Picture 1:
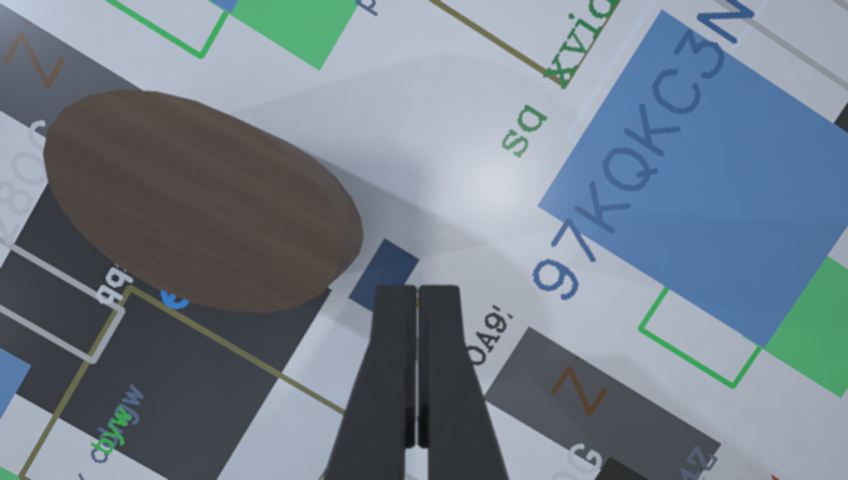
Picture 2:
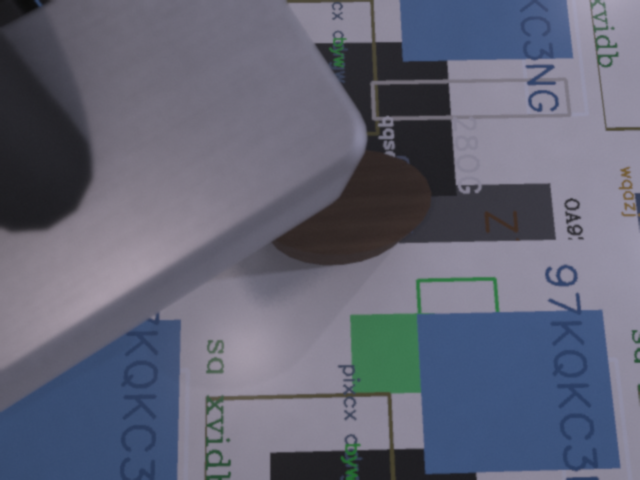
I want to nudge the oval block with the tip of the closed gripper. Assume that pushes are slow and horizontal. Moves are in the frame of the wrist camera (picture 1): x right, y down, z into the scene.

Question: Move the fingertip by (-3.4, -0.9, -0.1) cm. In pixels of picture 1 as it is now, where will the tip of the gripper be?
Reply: (279, 268)

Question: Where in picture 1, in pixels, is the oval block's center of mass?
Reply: (231, 203)

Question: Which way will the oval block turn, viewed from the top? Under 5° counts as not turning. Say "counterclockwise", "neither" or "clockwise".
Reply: clockwise
